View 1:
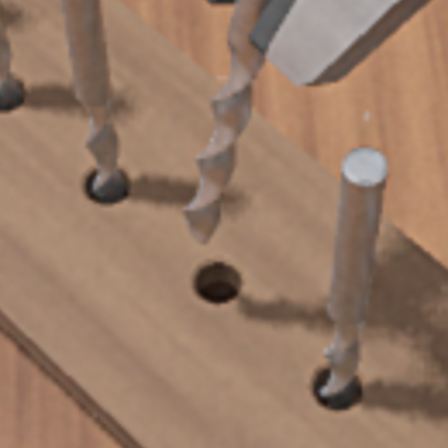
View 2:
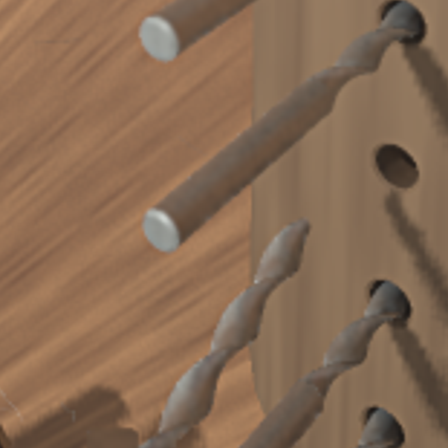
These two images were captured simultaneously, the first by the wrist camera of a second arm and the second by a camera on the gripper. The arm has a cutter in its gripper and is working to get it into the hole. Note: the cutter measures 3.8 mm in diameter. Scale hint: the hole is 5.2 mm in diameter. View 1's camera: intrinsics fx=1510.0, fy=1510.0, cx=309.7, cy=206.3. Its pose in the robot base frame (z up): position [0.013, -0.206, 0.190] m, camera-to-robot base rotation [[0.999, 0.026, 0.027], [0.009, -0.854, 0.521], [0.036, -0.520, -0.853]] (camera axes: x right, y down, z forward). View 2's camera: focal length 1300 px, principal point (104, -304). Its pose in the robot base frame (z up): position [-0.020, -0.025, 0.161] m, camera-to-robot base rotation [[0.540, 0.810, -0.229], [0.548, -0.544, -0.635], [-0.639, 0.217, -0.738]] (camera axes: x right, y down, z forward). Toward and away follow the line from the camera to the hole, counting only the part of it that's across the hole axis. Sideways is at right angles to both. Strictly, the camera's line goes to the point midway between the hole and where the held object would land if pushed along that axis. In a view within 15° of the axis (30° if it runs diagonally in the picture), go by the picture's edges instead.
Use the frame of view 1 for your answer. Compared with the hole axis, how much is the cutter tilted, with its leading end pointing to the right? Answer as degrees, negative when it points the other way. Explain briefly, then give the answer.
Leading end at (197, 229)
30 mm back along its center line: (246, 49)
If it were straight, that would be at (187, 45)
The difference has a component of 59.1 px to the right
At about 12.07 px/mm, that's 59.1 / 12.07 = 4.9 mm
Its back end leans asin(4.9 / 30) = 9° that way, so its leading end points to the left
=> -9

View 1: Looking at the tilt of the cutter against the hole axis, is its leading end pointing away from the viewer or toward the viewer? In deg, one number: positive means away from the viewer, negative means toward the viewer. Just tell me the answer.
1

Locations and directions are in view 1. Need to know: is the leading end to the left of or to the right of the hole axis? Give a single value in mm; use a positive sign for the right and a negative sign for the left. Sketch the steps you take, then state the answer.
Leading end at (197, 229), hole at (218, 281)
Gap along the axis ≈ 15.0 mm
Pushed straight in, it lands at (201, 299)
Its miss has a component of 18.2 px to the left
Scale that way ≈ 9.23 px/mm
Offset = 18.2 / 9.23 = 2.0 mm
=> -2.0

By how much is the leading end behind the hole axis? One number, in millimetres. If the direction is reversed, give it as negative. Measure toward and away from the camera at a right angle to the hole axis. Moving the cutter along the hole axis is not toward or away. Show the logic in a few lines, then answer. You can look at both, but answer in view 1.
View 1: leading end at (197, 229), hole at (218, 281)
View 2: leading end at (301, 229), hole at (395, 168)
Let g be the gap along the axis, d the offset away from view 1's camera, and s the offset to the right in view 1
s ≈ -2.0 mm
In view 1 it looks 5.3 mm out along the axis: 0.48 g + 0.88 d + 0.01 s = 5.3
In view 2 it looks 11.4 mm out along the axis: 0.67 g - 0.73 d + 0.13 s = 11.4
Solving: g = 15.0 mm, d = -2.2 mm
=> -2.2
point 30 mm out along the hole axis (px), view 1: (213, 125)
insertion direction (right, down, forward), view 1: [-0.04, 0.52, 0.85]
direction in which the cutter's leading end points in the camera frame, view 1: [-0.20, 0.51, 0.84]
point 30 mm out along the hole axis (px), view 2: (243, 323)
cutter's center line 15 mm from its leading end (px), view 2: (234, 333)
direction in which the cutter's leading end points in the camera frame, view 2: [0.54, -0.35, 0.77]
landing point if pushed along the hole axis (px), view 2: (371, 160)
